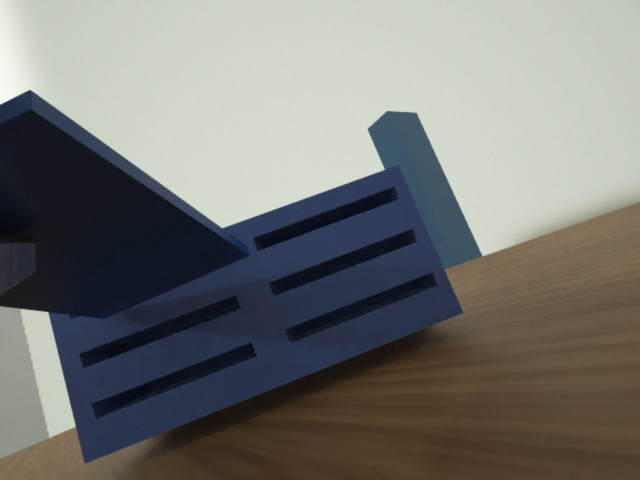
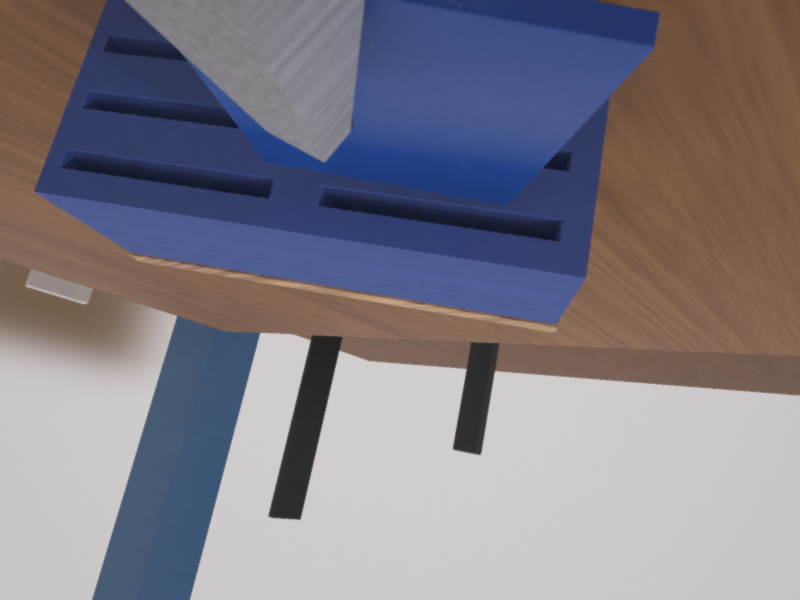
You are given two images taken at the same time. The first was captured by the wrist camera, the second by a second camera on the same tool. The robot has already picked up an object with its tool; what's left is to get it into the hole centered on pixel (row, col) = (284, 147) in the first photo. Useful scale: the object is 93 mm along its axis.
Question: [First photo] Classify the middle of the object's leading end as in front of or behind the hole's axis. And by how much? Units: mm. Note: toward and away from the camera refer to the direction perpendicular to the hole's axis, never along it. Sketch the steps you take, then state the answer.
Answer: The first photo: leading end at [175, 282], hole at [147, 284]
The second photo: leading end at [388, 175], hole at [436, 212]
Let g be the gap along the axis, d the offset away from the first photo's camera, and s the offset downward in the first photo
s ≈ -2.1 mm
In the first photo it looks -10.1 mm out along the axis: 0.42 g + 0.91 d + 0.01 s = -10.1
In the second photo it looks 11.6 mm out along the axis: 0.4 g - 0.65 d + 0.65 s = 11.6
Solving: g = 8.2 mm, d = -14.9 mm
So: in front, 14.9 mm
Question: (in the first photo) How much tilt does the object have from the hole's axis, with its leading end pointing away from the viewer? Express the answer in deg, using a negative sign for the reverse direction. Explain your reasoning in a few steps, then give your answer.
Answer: If it were straight, the object would be seen about 22° from end-on
It's seen about 35° from end-on
Its back end leans 35 - 22 = 13° away from the viewer, so its leading end points toward the viewer
So: -13
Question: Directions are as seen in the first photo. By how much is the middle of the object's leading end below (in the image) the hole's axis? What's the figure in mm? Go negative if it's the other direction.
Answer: -2.1
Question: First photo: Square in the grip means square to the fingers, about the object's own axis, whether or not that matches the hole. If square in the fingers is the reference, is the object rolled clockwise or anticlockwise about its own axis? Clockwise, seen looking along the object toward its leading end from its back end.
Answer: anticlockwise
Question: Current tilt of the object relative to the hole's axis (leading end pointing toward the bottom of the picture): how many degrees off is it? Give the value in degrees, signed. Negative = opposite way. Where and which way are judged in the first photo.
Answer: 6
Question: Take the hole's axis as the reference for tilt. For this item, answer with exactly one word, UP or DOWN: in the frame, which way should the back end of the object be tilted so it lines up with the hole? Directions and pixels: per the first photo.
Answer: DOWN
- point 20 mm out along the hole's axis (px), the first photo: [123, 281]
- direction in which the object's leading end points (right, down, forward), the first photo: [0.20, 0.30, 0.93]
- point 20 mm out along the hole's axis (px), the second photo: [432, 180]
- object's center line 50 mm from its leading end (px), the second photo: [385, 110]
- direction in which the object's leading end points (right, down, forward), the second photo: [-0.01, 0.04, 1.00]
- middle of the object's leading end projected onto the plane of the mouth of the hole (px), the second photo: [391, 188]
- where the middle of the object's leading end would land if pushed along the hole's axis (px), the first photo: [182, 284]
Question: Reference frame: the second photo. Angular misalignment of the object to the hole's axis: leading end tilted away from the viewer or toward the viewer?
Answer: away
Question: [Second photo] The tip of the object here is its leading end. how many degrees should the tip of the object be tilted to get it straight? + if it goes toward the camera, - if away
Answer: +14°
